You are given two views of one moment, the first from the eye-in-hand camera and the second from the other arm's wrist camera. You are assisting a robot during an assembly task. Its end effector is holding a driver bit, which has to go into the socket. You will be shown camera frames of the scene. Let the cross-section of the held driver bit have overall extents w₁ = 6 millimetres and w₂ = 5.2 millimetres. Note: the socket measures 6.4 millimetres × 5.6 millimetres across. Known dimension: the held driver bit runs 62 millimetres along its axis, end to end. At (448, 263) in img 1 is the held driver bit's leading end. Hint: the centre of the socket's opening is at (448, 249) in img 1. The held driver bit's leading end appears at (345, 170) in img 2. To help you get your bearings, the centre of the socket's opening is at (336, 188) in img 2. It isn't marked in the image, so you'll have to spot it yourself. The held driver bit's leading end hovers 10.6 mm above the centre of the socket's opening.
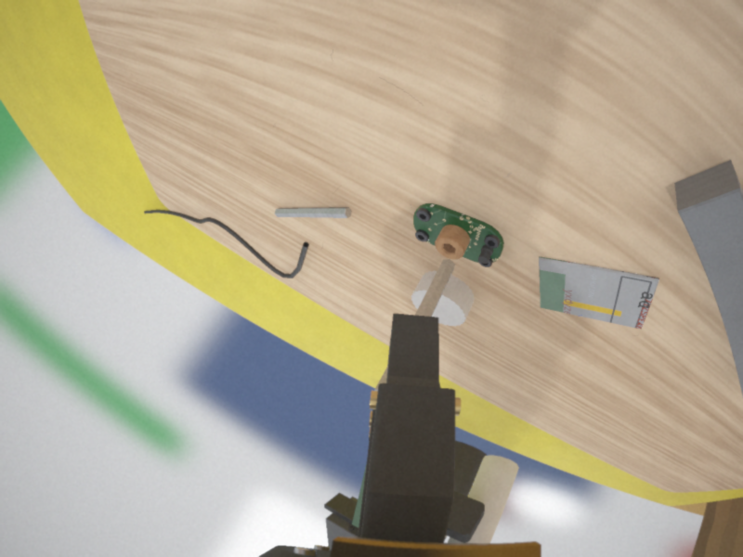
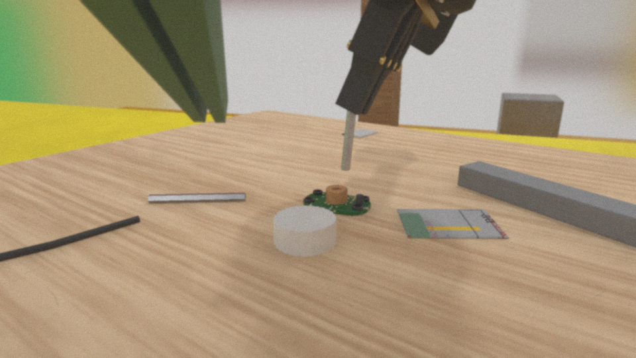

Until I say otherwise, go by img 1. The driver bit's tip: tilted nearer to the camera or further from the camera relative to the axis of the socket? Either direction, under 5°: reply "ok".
Further
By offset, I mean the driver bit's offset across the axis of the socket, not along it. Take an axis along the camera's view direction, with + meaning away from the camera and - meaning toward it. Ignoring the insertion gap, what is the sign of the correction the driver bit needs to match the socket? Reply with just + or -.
+
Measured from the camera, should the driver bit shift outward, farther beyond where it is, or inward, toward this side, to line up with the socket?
Outward
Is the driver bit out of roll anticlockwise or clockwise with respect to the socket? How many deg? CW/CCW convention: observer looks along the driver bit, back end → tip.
Unclear from this view: somewhere between 18.0° clockwise and 11.0° anticlockwise. A closer look or another angle would help.
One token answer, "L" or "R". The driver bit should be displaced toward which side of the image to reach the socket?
L
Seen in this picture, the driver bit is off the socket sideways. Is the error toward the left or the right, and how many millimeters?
Toward the right, 3 mm
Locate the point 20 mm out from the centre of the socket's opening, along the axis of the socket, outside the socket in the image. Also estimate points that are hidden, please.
(430, 285)
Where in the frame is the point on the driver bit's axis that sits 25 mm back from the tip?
(426, 309)
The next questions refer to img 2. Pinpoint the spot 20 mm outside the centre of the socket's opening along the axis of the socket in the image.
(337, 157)
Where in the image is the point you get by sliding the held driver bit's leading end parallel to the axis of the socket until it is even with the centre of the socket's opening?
(345, 186)
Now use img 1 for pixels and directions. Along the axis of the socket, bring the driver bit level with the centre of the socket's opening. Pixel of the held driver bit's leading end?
(458, 244)
